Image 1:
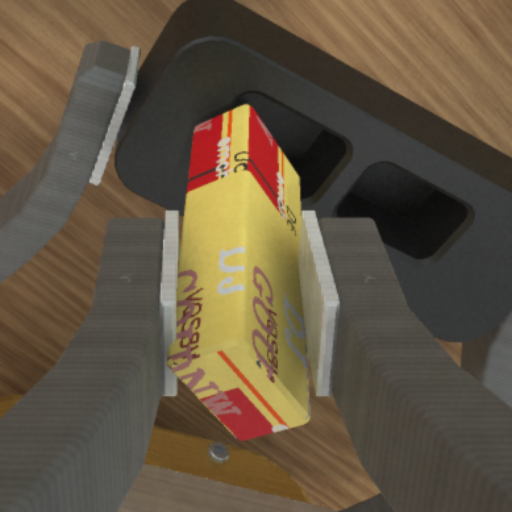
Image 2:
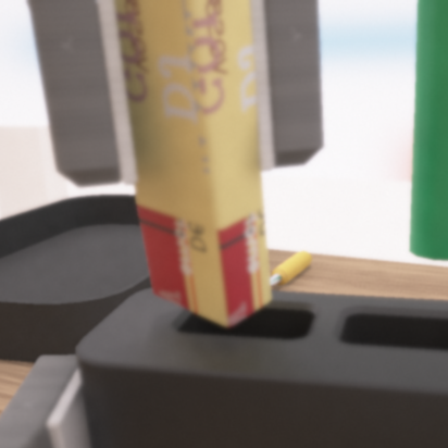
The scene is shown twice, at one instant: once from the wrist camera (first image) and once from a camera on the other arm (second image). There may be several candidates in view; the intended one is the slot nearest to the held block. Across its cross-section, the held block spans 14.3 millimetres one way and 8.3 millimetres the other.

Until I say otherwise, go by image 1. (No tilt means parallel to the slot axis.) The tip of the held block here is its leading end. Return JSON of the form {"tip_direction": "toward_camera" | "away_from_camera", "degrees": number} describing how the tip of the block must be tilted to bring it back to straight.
{"tip_direction": "away_from_camera", "degrees": 7}

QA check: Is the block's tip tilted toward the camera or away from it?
The tip is tilted 7° toward the camera.

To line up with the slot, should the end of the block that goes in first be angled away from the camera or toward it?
away

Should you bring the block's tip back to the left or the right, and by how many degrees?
The left, 6°

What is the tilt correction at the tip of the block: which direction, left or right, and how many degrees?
Left, 6°

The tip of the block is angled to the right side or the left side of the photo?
It is angled to the right side.

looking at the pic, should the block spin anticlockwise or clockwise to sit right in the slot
anticlockwise

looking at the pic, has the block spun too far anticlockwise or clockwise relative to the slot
clockwise

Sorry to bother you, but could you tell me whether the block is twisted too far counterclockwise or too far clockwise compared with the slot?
Clockwise

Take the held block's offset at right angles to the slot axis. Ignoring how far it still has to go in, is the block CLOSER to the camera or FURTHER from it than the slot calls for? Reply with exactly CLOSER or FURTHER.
CLOSER

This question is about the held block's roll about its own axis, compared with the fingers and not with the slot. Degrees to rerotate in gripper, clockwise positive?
+31°

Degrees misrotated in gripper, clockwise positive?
-31°

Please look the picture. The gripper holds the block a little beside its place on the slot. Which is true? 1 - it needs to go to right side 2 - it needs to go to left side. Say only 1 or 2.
1

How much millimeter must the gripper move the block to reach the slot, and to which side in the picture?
4 mm to the right
